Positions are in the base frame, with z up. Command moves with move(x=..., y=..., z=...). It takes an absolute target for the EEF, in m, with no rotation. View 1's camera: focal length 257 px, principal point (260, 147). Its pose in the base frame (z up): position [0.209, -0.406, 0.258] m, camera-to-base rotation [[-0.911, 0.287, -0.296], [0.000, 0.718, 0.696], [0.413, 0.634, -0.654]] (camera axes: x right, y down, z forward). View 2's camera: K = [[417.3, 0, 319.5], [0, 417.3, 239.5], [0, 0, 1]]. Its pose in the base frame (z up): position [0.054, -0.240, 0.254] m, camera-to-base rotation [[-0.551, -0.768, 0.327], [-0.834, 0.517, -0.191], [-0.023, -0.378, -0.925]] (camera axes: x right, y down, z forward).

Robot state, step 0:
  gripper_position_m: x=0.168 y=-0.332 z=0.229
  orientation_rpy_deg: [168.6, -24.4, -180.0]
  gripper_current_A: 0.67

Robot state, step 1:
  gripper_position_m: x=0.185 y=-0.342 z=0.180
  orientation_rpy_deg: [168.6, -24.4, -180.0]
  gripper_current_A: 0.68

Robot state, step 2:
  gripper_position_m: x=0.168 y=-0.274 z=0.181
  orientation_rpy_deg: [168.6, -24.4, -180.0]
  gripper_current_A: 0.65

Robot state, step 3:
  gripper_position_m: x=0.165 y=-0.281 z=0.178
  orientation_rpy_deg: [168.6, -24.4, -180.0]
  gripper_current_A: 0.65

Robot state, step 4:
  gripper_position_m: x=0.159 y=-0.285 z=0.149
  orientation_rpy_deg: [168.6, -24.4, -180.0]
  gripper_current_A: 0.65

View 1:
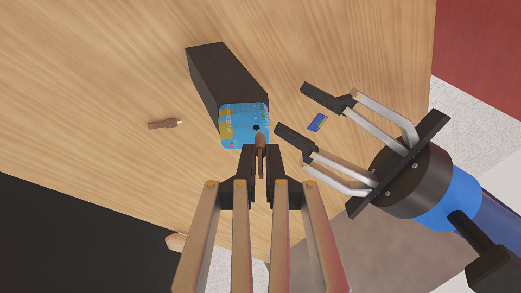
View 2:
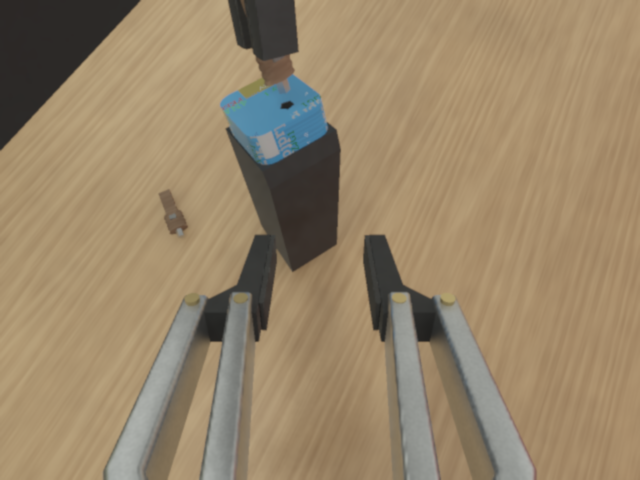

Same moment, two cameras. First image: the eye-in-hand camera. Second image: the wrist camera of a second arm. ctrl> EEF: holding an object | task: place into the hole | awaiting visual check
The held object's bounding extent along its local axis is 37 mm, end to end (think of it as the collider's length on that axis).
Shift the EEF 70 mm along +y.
move(x=0.159, y=-0.215, z=0.149)

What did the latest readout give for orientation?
[168.6, -24.4, -180.0]

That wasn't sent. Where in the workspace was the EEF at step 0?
x=0.168 y=-0.332 z=0.229
